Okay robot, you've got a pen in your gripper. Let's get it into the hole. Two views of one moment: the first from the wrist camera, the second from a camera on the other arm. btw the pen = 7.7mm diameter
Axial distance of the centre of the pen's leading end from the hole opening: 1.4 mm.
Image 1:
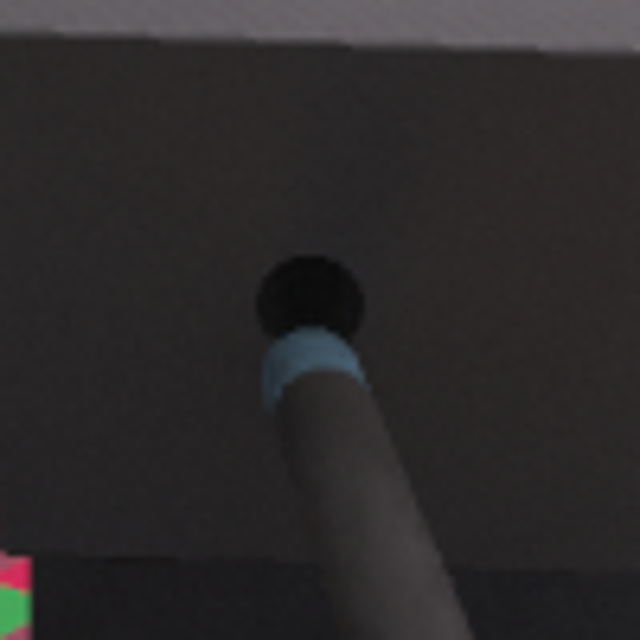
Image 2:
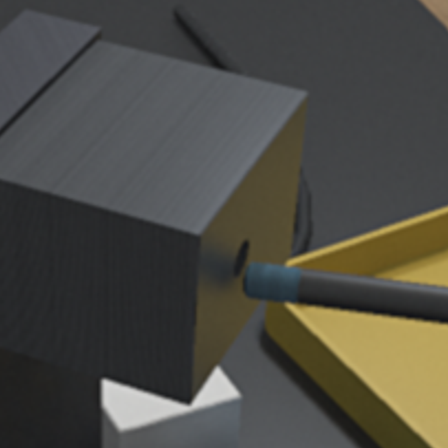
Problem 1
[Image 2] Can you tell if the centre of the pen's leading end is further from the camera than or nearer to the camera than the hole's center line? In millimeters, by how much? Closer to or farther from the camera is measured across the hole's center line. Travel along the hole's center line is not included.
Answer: 3 mm further
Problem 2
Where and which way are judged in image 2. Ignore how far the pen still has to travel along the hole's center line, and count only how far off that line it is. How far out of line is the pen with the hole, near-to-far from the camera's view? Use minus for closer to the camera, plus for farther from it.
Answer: +3 mm
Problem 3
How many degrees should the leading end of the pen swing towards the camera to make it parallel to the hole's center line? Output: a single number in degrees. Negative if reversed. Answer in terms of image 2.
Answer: -1
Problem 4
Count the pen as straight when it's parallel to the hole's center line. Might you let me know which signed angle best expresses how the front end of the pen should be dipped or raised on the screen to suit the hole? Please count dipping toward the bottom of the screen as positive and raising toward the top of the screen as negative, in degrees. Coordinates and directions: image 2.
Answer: -8°
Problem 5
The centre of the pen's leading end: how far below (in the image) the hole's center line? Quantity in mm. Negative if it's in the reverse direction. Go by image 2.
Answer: +4
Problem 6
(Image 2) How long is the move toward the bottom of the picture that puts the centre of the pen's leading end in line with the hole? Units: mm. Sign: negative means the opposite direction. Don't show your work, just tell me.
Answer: -4
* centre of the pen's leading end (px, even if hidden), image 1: (309, 373)
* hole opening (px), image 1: (310, 306)
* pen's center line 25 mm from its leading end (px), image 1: (343, 466)
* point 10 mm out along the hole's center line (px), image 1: (308, 352)
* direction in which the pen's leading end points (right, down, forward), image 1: [-0.10, -0.37, 0.92]
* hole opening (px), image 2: (241, 258)
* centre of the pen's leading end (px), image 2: (246, 279)
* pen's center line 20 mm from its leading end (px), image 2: (337, 291)
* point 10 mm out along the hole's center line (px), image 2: (285, 271)
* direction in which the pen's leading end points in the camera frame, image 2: [-0.95, -0.18, 0.26]
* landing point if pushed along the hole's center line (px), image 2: (240, 277)
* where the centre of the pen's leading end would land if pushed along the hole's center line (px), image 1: (309, 367)
